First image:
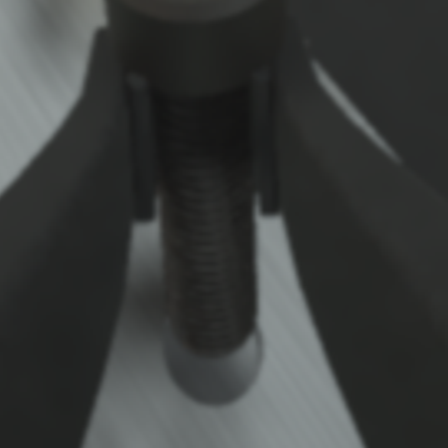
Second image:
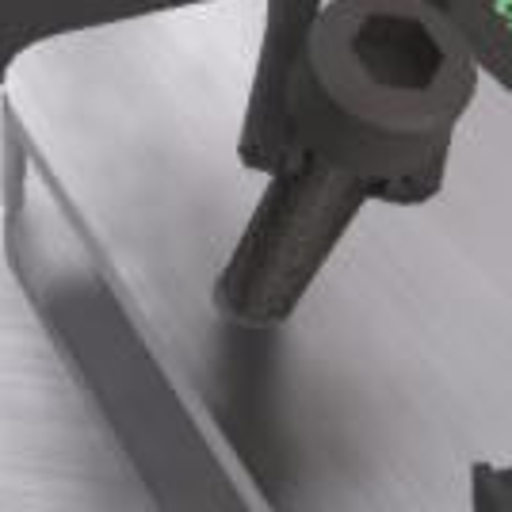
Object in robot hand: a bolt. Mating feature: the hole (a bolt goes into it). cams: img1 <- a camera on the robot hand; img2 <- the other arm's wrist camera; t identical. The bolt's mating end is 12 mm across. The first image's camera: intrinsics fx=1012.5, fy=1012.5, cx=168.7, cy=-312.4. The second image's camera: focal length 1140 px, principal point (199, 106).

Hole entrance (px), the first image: (213, 344)
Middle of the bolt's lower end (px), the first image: (212, 312)
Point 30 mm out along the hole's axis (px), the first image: (240, 284)
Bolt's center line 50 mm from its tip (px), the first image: (197, 39)
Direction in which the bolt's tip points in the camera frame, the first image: [0.05, 0.87, 0.49]
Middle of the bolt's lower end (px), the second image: (258, 289)
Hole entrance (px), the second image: (253, 295)
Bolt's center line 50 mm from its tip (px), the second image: (357, 119)
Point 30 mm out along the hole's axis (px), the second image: (284, 152)
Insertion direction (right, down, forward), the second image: [-0.11, 0.77, 0.63]
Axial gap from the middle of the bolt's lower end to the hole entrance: 5 mm
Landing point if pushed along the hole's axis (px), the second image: (254, 309)
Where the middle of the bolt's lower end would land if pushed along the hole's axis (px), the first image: (209, 320)
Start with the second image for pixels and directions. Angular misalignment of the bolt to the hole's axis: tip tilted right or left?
Left
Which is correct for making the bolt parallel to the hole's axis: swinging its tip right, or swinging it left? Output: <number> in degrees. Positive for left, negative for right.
-8
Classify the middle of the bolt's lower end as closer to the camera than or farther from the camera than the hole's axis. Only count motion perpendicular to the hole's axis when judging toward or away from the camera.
Closer
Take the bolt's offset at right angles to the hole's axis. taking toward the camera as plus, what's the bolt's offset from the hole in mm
+3 mm
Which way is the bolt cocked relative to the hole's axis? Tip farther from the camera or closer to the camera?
Farther
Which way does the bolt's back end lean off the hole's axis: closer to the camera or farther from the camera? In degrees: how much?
Closer, 17 degrees
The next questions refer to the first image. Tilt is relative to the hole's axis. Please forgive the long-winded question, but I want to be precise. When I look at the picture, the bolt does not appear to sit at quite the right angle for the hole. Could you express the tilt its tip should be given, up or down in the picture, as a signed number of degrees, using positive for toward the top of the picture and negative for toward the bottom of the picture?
+17°
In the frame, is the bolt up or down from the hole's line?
It's up from the line in the frame.
